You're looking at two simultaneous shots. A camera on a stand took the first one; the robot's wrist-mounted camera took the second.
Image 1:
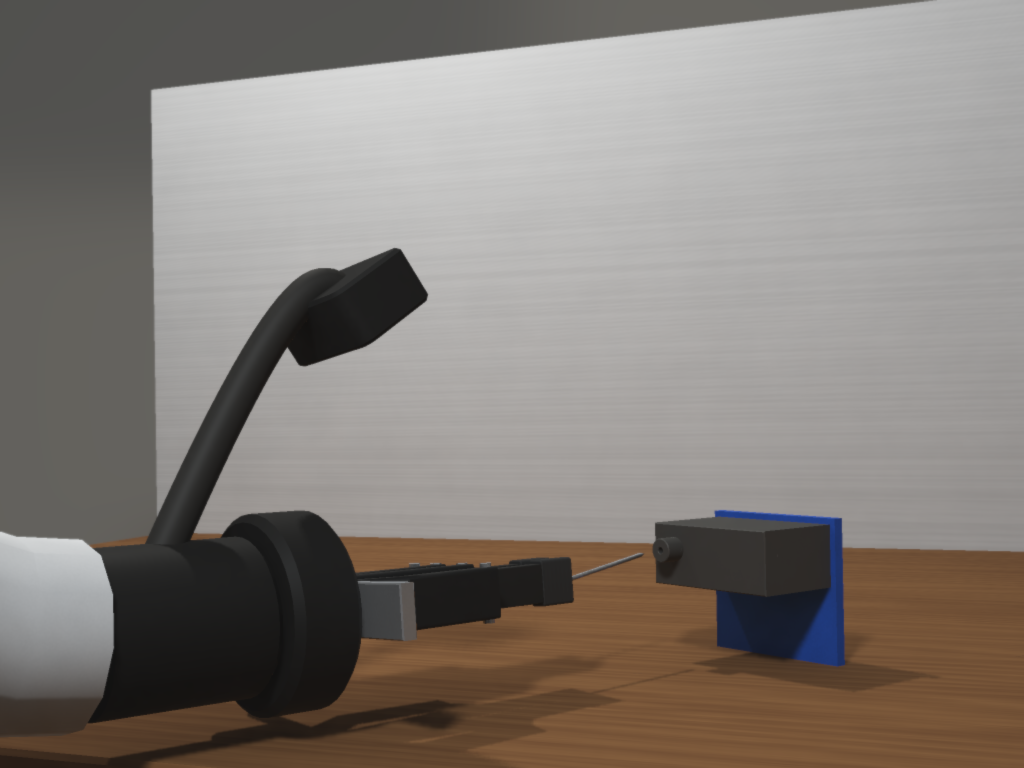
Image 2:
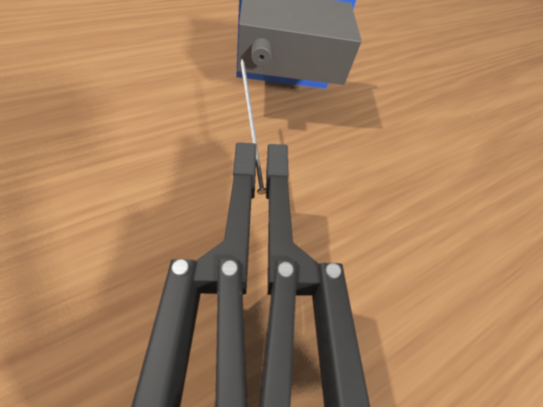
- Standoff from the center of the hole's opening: 0.2 mm
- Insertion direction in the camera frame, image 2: [0.00, -0.85, 0.53]
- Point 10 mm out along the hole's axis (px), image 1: [643, 552]
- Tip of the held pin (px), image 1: [644, 553]

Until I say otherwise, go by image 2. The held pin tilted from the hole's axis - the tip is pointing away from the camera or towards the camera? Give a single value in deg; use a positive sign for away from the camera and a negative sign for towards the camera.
-7

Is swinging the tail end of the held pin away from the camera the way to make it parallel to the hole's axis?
No
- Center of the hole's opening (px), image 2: [261, 57]

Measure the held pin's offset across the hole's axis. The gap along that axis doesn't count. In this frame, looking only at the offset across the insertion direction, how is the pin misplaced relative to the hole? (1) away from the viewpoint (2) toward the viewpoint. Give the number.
1
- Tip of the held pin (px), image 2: [241, 59]
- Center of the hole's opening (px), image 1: [660, 550]

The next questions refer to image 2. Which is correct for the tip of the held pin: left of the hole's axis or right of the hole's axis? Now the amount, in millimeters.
Left, 10.2 mm
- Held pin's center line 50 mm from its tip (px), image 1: [575, 577]
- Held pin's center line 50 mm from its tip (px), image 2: [253, 134]

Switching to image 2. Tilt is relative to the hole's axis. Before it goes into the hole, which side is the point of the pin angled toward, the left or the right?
It's angled toward the left.

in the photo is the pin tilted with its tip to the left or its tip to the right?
left
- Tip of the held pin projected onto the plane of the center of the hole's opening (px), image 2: [241, 58]
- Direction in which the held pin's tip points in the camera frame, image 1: [0.66, -0.11, 0.74]
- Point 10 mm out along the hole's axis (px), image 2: [260, 69]
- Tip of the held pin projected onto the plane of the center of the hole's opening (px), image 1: [644, 553]
